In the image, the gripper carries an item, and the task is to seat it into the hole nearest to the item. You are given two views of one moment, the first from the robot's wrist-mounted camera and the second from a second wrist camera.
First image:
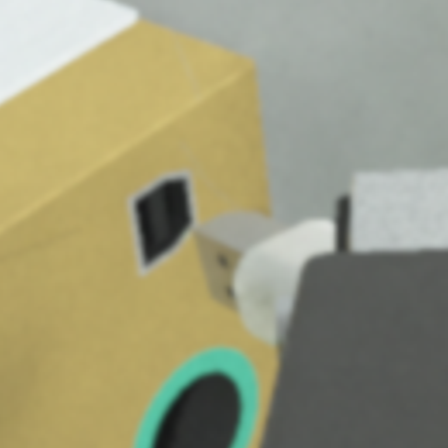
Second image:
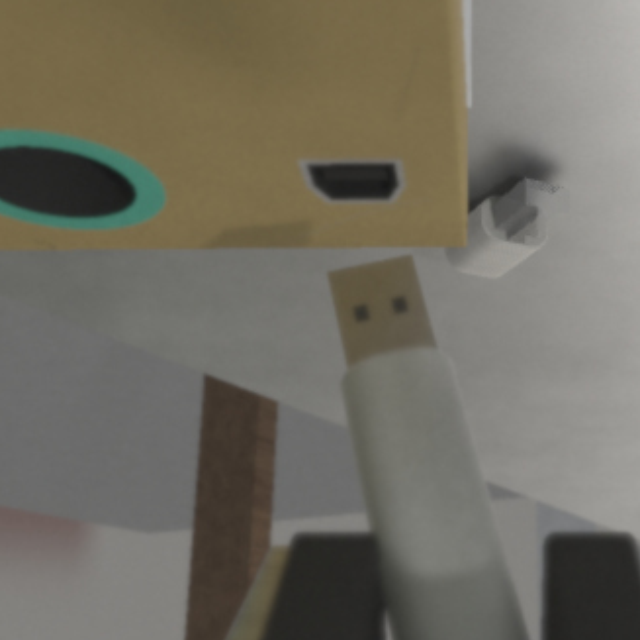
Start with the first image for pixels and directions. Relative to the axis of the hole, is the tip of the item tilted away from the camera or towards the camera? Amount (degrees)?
21° away
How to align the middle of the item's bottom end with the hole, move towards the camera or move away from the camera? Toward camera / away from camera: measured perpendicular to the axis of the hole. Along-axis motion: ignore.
away
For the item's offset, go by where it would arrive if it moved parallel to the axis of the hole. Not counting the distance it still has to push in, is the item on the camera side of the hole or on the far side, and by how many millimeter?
On the camera side, 3.9 mm.
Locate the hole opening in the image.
[164, 217]
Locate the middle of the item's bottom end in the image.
[230, 249]
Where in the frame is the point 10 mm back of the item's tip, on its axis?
[280, 273]
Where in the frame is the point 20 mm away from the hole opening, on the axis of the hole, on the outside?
[307, 278]
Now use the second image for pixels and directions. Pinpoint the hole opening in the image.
[355, 181]
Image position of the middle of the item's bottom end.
[373, 285]
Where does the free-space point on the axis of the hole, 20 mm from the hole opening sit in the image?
[348, 370]
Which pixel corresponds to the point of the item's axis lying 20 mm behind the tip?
[416, 464]
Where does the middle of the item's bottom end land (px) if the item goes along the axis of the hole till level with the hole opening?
[376, 167]
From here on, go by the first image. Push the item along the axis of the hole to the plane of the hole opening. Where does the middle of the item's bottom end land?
[142, 211]
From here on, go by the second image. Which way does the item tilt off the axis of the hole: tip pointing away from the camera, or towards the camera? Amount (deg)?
18° away
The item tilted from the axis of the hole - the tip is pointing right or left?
left
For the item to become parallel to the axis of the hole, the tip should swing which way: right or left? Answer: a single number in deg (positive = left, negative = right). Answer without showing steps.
-12
